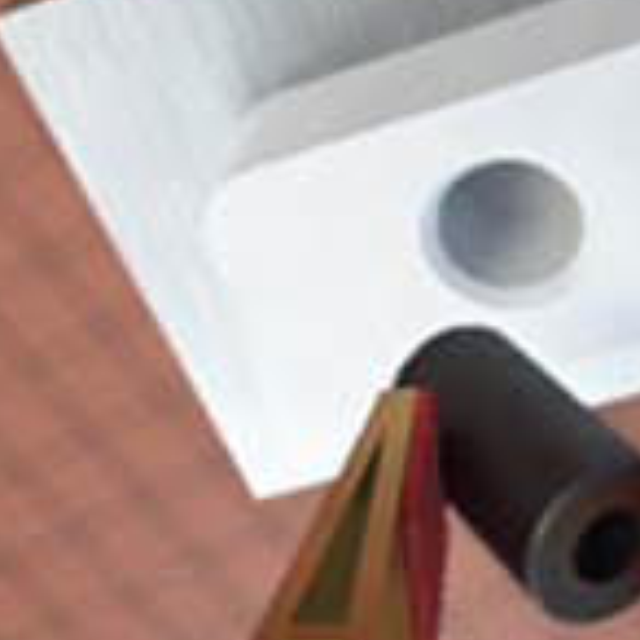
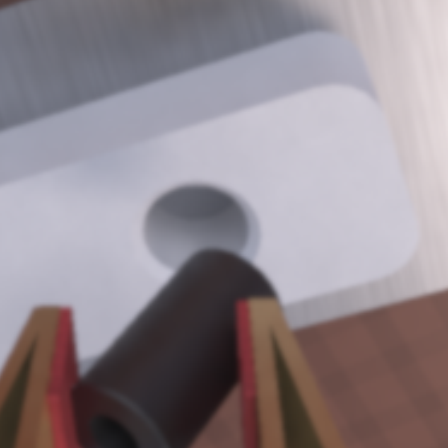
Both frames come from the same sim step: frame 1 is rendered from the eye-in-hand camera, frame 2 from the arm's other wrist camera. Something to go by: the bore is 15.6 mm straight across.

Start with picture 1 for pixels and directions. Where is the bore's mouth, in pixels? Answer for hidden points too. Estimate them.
(509, 233)
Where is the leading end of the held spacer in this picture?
(456, 395)
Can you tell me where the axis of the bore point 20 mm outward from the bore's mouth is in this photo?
(500, 347)
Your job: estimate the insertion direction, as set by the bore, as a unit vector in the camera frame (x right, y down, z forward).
[0.06, -0.47, 0.88]
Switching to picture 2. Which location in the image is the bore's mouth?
(195, 236)
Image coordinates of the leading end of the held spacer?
(231, 295)
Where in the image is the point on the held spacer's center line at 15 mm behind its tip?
(169, 371)
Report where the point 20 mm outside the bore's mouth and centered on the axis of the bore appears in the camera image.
(197, 322)
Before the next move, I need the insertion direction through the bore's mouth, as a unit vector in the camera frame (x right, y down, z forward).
[0.06, -0.47, 0.88]
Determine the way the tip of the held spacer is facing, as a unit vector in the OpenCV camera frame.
[0.56, -0.49, 0.67]
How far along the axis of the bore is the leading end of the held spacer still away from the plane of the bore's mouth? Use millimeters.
20.7 mm
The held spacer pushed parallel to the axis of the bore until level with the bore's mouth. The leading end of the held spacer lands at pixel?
(225, 208)
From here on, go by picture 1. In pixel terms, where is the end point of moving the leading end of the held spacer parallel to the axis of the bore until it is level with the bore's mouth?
(470, 273)
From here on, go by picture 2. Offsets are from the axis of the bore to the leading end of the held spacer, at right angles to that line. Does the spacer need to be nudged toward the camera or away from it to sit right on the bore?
Away from it
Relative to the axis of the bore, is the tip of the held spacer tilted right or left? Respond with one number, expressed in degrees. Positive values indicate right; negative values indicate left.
31
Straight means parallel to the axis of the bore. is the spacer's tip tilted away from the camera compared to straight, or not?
no
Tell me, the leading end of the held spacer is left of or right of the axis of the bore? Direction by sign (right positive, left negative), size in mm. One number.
4.4
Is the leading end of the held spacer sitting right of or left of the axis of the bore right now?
right
